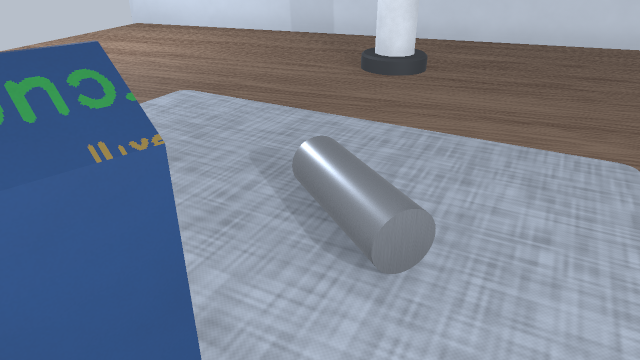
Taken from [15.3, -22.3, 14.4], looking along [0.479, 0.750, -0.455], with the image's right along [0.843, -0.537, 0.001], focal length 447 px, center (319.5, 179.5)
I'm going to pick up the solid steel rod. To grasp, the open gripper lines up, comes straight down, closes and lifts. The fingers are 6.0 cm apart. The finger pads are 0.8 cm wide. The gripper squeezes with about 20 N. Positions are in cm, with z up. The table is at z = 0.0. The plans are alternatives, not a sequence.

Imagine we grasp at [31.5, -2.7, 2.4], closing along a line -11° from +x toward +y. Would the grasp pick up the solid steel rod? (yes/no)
no

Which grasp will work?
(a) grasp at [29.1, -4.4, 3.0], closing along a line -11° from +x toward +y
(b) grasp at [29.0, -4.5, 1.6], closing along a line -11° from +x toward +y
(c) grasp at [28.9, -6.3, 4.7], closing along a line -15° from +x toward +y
(b)
